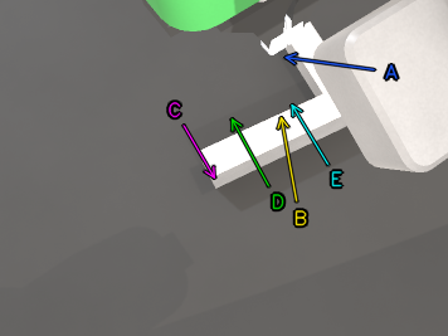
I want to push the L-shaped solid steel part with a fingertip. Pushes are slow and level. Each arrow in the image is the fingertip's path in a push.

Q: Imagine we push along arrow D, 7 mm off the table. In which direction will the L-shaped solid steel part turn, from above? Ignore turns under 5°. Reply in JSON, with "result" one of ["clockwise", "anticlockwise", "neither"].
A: {"result": "clockwise"}

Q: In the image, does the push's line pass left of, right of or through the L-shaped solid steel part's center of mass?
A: Left of it

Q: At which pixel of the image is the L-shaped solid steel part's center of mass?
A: (295, 109)

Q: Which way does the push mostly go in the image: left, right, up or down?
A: up

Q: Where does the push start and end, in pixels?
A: From (268, 186) to (232, 119)
